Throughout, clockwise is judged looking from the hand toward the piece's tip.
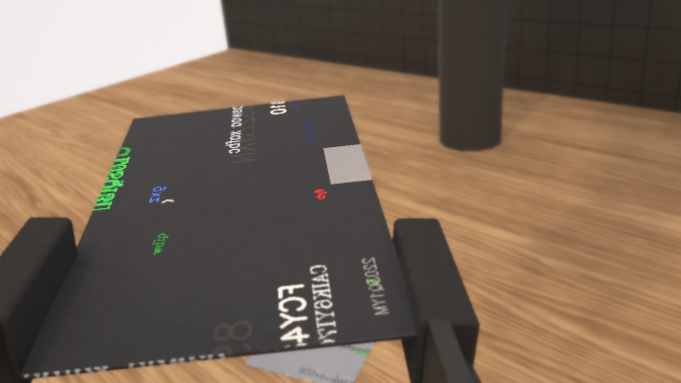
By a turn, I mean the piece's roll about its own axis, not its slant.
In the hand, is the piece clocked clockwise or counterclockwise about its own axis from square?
counterclockwise
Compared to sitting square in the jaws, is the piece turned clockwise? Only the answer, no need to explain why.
no
